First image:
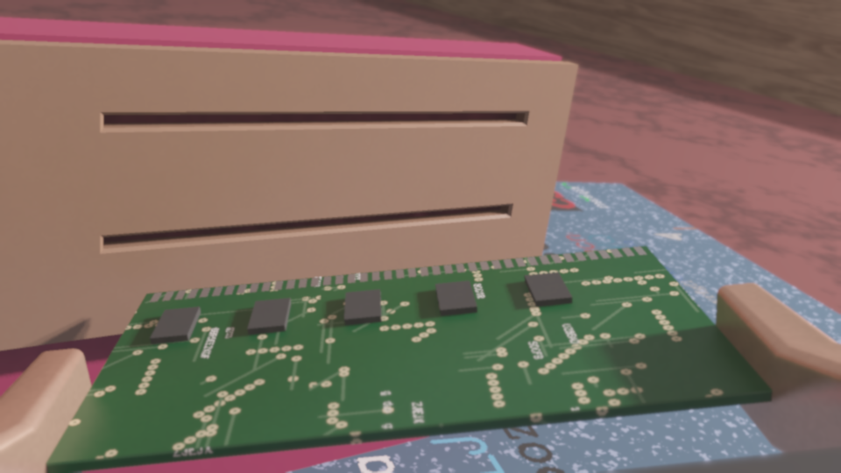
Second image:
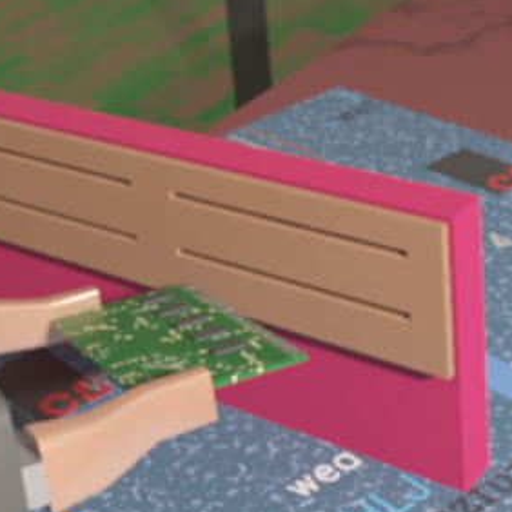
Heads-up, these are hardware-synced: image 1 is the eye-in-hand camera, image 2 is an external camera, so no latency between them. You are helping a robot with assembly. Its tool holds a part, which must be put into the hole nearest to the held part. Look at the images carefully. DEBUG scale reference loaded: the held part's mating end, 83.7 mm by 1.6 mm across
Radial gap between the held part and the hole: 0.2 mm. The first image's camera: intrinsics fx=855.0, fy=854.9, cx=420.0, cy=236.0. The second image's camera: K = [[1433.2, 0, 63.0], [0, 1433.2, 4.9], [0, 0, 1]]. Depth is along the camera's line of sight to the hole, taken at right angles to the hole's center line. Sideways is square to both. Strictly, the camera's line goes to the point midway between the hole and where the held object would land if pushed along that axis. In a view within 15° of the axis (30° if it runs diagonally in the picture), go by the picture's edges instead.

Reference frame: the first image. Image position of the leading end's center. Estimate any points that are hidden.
[398, 273]

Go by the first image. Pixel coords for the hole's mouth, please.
[335, 225]

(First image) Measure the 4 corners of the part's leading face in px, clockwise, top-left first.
[158, 291], [634, 246], [634, 255], [160, 300]

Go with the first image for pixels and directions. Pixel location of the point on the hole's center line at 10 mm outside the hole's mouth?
[360, 244]

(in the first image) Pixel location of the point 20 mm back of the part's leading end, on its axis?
[403, 325]

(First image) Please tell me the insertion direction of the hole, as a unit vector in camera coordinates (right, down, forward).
[-0.53, -0.35, 0.77]

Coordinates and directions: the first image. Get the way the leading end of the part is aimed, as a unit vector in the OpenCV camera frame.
[-0.06, -0.34, 0.94]

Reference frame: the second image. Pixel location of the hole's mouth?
[285, 282]

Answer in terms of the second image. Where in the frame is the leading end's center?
[242, 317]

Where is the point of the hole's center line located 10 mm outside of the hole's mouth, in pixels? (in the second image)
[267, 297]

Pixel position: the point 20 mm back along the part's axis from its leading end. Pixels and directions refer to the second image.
[181, 335]

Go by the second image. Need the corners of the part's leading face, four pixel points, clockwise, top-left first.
[190, 283], [303, 351], [304, 357], [191, 287]

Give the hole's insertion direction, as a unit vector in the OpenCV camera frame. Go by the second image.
[0.66, -0.30, 0.69]

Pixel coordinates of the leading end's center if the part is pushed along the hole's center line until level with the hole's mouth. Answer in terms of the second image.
[285, 282]

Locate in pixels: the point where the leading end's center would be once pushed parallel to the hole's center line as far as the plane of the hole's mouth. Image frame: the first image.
[335, 225]

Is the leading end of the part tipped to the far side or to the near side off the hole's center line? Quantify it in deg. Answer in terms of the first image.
24 degrees to the far side

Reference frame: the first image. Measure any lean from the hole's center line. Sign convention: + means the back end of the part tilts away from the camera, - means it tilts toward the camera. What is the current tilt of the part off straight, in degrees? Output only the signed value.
-24

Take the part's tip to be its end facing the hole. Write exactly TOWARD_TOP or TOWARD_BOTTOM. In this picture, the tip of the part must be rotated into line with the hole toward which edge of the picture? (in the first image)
TOWARD_BOTTOM

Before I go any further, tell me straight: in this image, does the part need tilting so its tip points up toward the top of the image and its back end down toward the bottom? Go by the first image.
No

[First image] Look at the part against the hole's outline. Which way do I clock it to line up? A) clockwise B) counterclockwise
A
